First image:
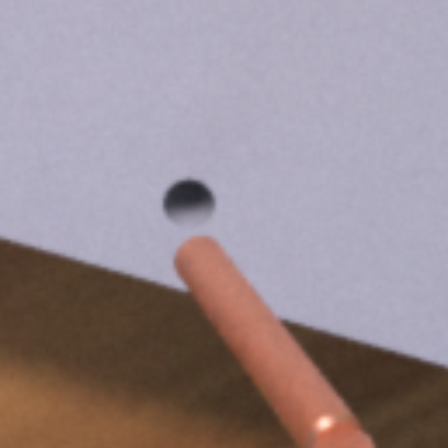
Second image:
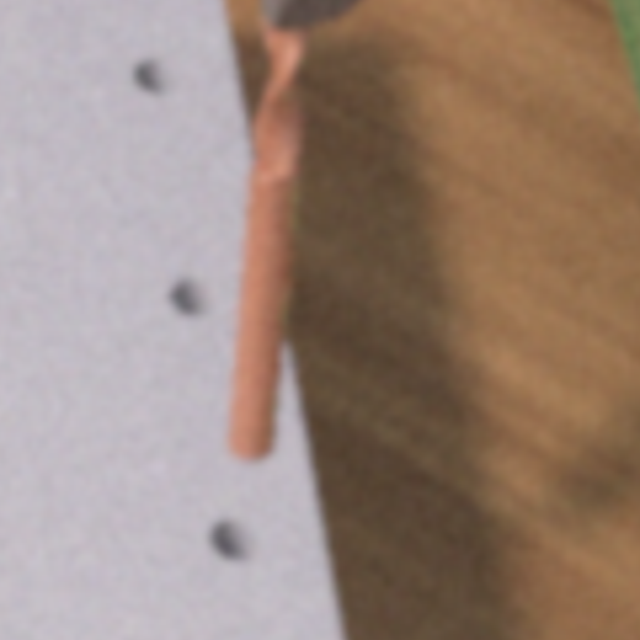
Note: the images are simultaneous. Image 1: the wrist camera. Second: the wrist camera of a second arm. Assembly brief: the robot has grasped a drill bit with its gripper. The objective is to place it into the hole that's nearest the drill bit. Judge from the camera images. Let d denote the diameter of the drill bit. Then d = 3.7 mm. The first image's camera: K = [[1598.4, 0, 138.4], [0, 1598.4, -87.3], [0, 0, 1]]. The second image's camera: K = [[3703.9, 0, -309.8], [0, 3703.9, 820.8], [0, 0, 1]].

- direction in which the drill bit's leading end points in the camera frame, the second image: [0.02, 0.80, 0.60]
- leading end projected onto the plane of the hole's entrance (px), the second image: x=227, y=536
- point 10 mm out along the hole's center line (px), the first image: x=189, y=257
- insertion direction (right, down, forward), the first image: [0.03, -0.22, 0.98]
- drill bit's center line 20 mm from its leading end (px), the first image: x=305, y=403
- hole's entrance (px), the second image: x=234, y=539
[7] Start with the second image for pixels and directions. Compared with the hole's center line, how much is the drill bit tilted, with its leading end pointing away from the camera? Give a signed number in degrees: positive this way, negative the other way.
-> -17.4
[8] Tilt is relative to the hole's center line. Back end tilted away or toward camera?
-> away
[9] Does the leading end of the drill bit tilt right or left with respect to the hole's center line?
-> right
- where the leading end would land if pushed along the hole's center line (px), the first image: x=195, y=199
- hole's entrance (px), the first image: x=189, y=203
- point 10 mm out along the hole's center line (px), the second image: x=256, y=460
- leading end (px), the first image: x=196, y=256
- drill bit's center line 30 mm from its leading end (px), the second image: x=280, y=99
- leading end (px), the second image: x=250, y=451
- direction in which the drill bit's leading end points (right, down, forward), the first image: [-0.30, -0.26, 0.92]
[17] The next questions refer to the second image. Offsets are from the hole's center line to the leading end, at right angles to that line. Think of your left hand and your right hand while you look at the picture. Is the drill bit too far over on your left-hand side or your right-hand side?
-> It's too far over on the left-hand side.
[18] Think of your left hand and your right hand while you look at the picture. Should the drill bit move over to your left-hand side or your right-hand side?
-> It should move over to the right-hand side.
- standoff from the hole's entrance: 10.7 mm
